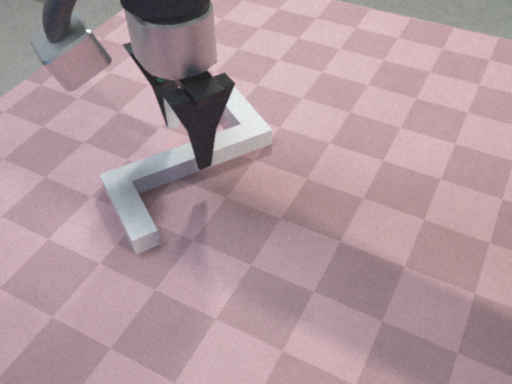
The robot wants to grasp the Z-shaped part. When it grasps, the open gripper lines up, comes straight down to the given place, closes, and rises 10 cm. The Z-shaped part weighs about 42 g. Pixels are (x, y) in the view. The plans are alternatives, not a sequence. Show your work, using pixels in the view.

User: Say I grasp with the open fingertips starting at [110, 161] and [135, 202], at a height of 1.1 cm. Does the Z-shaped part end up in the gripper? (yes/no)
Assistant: Way in: a finger hits the Z-shaped part at [129, 203].
Answer: no

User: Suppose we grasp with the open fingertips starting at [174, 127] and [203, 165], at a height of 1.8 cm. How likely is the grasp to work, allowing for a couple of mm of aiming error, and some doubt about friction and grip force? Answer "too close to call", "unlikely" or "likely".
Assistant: Way in: clear.
Between the pads: nothing. They close 0.4 cm short of it.
Answer: unlikely
